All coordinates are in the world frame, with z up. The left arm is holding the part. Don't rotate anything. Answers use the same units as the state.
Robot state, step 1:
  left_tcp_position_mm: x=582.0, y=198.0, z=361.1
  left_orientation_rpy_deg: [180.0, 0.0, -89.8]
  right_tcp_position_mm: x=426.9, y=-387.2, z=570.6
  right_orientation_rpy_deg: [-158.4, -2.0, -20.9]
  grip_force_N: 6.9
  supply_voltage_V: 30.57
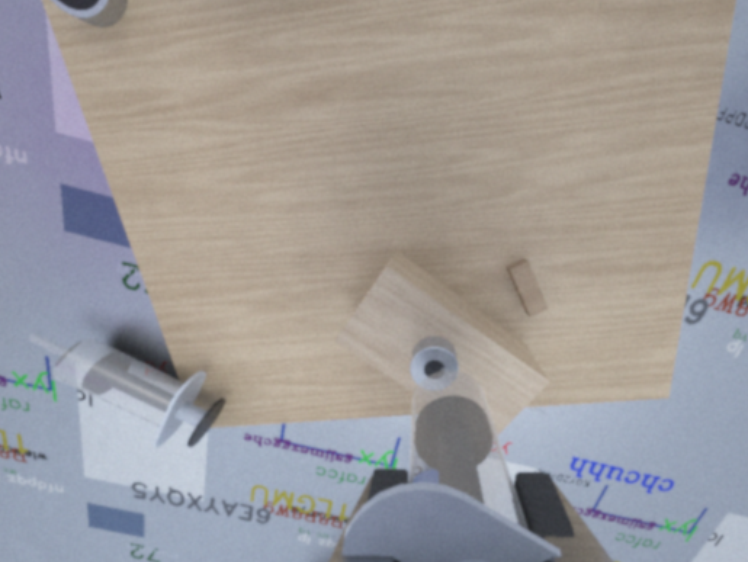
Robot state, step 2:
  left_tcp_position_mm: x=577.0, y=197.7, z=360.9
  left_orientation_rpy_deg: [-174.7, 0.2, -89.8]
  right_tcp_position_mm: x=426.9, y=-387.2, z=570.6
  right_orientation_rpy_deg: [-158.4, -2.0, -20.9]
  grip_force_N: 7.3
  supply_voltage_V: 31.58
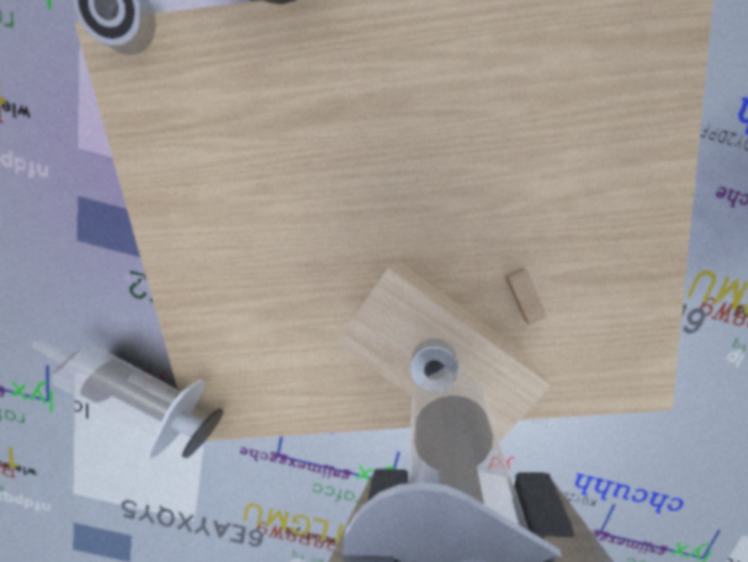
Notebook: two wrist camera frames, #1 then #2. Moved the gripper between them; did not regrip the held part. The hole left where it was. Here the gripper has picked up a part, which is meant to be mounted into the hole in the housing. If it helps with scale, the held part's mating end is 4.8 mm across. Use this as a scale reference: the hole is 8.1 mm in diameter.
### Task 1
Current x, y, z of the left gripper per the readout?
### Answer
x=577.0, y=197.7, z=360.9
